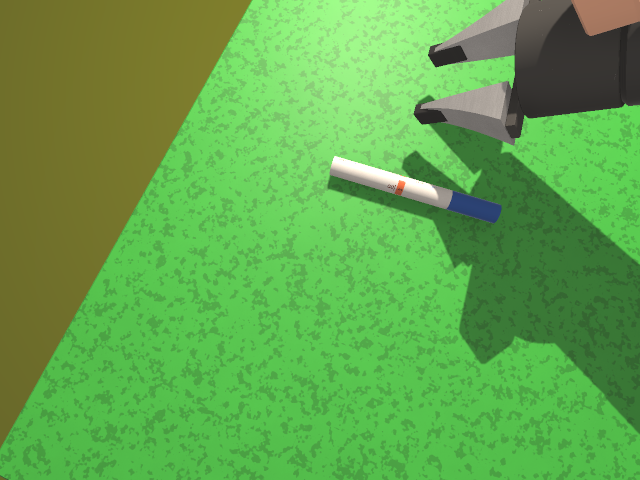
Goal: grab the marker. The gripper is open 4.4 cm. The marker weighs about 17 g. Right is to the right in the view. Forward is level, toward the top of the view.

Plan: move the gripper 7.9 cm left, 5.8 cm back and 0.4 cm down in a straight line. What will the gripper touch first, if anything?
Nothing
